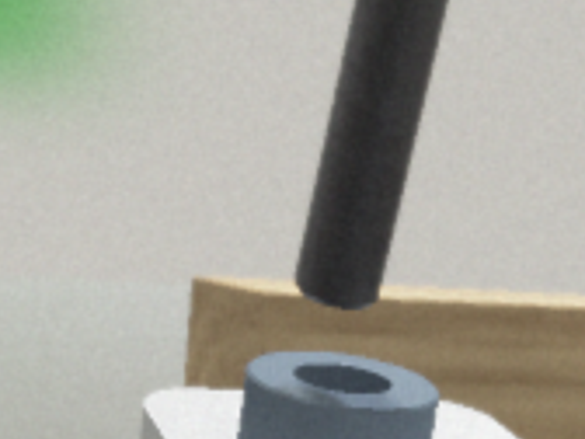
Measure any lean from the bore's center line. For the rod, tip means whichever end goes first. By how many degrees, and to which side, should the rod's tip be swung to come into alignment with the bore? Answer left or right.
5 degrees, right
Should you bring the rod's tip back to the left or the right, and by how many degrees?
The right, 5°
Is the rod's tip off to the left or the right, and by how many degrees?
The left, 5°
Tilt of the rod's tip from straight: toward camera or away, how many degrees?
Away, 6°
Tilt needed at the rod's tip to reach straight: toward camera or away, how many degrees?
Toward, 6°
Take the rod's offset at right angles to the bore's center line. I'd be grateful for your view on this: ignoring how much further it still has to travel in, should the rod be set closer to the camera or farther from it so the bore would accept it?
closer
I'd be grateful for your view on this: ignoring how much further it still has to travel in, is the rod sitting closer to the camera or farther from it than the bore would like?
farther
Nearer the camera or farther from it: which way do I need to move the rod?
Nearer the camera.
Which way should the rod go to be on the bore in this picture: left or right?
right
